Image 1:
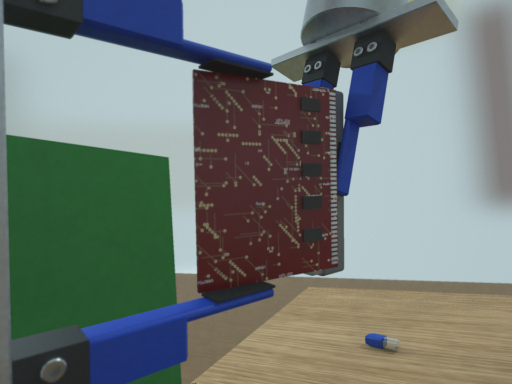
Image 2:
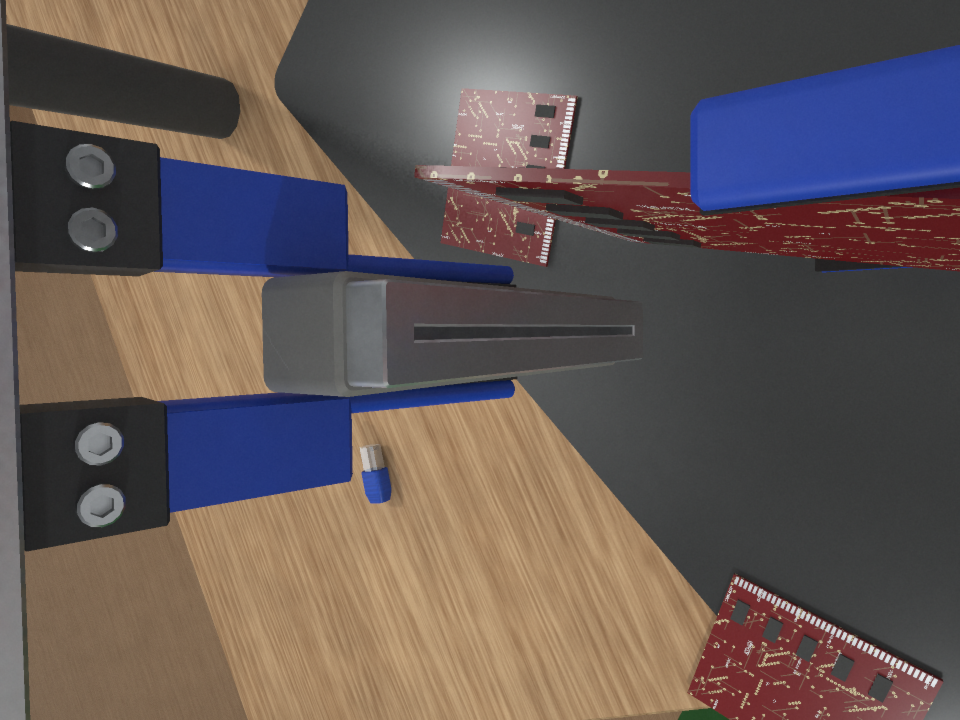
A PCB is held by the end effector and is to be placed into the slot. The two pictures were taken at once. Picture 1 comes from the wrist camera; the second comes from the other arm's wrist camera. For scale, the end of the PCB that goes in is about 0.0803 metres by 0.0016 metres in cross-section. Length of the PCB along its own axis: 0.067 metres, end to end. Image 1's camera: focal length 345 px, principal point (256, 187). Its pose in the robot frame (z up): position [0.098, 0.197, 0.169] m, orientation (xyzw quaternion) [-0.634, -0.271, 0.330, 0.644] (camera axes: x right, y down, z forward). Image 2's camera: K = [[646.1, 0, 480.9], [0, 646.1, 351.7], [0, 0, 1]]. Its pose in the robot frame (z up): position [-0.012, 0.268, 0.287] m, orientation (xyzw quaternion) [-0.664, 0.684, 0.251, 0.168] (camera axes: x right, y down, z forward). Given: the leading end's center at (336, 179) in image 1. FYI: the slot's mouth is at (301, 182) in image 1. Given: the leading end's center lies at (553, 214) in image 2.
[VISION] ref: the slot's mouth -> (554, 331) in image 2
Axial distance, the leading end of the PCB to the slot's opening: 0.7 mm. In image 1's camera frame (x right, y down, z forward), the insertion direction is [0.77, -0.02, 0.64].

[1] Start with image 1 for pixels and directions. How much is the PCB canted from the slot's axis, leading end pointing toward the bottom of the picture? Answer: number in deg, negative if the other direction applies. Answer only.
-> -1
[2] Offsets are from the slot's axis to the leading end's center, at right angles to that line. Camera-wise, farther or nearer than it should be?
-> Nearer
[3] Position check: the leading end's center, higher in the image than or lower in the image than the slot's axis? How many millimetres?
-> Higher, 1.4 mm
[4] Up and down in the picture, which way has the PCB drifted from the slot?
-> Up
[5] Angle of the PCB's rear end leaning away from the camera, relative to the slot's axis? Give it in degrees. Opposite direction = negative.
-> 10
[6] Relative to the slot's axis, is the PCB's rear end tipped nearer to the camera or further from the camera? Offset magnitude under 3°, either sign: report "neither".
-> Further
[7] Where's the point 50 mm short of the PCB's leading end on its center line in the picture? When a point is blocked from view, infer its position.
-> (238, 181)
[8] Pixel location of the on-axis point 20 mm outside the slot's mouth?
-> (272, 182)
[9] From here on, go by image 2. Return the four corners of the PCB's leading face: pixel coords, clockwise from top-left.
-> (423, 167), (629, 234), (628, 241), (421, 179)
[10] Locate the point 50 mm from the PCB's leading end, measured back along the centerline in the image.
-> (859, 235)
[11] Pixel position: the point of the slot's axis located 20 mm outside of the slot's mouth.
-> (657, 330)
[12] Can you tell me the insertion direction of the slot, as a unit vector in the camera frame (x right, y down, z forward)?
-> [-0.82, -0.01, 0.57]
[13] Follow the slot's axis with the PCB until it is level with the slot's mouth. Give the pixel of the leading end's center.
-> (549, 214)
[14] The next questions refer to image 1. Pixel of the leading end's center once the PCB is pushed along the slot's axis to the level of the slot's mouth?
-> (337, 179)
